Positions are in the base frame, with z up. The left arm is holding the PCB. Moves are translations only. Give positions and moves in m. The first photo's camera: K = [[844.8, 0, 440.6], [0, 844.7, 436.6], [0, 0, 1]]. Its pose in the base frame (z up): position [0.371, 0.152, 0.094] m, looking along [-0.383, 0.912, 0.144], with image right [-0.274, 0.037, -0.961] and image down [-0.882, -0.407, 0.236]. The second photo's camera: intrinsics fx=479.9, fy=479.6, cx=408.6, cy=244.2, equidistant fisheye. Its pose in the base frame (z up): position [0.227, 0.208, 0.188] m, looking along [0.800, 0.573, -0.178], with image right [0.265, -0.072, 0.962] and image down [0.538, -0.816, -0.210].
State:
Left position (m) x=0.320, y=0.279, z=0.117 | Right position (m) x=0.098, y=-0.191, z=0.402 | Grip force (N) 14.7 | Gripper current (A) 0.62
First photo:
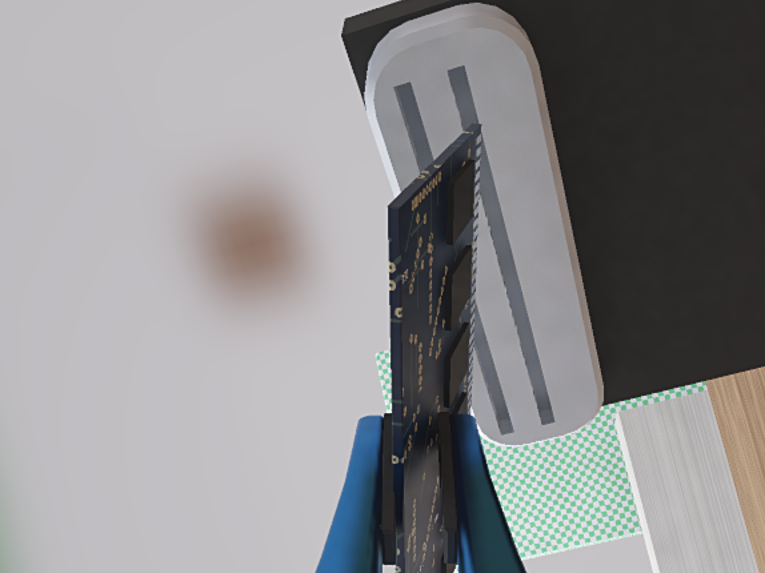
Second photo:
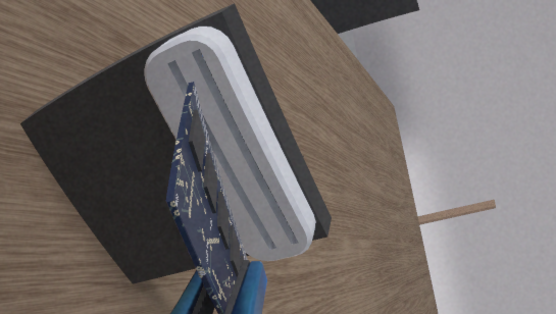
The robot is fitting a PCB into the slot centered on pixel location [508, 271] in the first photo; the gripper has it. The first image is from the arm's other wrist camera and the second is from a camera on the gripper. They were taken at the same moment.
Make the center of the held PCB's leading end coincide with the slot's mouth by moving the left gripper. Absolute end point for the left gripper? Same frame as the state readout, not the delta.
x=0.328, y=0.306, z=0.106

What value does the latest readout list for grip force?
14.7 N
